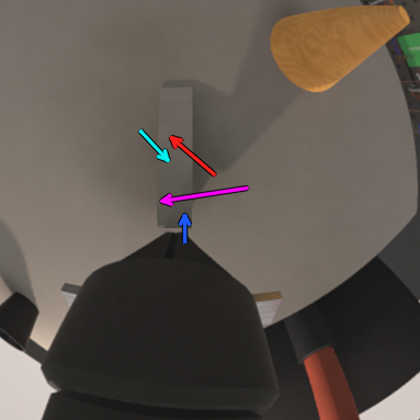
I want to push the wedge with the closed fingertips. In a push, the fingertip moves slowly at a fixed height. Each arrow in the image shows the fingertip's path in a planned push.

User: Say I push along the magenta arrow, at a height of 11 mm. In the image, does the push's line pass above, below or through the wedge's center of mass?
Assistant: Below it

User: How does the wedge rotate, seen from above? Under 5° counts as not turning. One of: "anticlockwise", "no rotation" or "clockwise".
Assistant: clockwise
